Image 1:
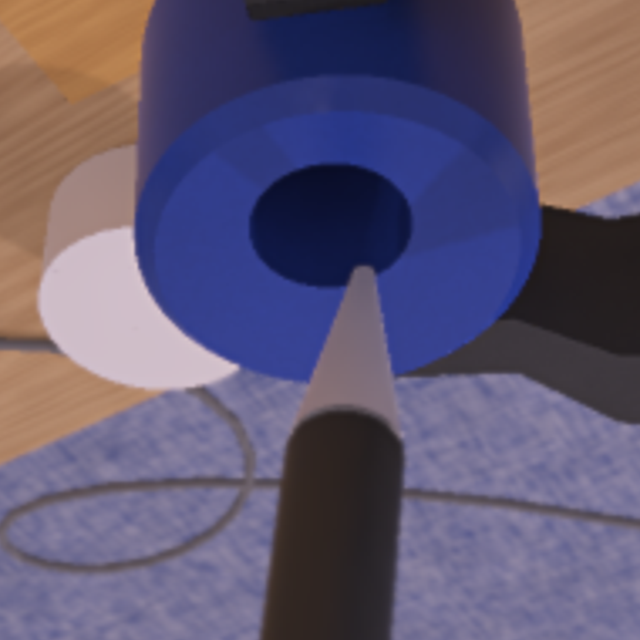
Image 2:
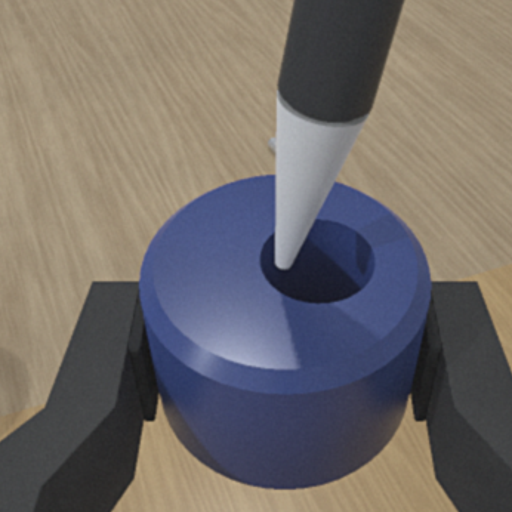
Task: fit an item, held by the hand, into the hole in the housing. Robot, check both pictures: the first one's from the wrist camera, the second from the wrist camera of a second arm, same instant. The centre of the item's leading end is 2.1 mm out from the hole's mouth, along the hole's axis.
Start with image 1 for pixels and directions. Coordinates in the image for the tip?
(363, 274)
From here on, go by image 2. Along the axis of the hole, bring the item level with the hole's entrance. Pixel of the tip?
(283, 272)
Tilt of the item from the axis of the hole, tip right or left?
Left
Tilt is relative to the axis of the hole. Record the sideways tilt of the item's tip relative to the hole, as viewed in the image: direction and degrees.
Left, 10°
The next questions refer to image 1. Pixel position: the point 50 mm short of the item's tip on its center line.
(327, 619)
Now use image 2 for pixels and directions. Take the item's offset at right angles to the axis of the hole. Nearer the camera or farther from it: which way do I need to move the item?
Farther from it.
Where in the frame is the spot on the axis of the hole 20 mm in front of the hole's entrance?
(322, 155)
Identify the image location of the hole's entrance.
(317, 259)
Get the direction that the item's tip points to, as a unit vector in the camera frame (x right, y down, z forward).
[-0.18, 0.76, 0.62]
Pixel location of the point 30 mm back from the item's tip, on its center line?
(327, 83)
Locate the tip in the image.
(283, 263)
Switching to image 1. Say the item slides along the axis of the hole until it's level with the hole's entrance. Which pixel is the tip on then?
(363, 260)
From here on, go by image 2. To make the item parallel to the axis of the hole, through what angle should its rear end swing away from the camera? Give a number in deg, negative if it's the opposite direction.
-5
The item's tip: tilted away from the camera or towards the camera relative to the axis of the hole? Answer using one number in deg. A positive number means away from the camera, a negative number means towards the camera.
-5
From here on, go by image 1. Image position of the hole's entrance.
(330, 228)
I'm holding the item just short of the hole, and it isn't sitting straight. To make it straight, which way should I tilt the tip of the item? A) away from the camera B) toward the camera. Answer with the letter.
B
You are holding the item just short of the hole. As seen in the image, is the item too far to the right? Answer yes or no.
Yes
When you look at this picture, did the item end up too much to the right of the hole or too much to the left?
right
